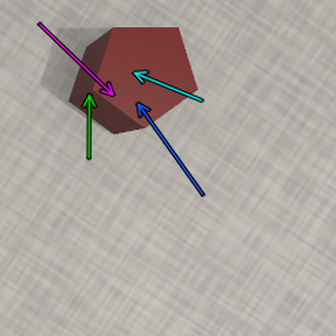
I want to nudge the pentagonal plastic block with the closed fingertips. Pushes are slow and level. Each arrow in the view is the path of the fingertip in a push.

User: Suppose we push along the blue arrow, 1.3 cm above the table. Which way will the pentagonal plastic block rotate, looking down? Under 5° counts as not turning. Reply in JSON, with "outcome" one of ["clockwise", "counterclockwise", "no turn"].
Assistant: {"outcome": "no turn"}
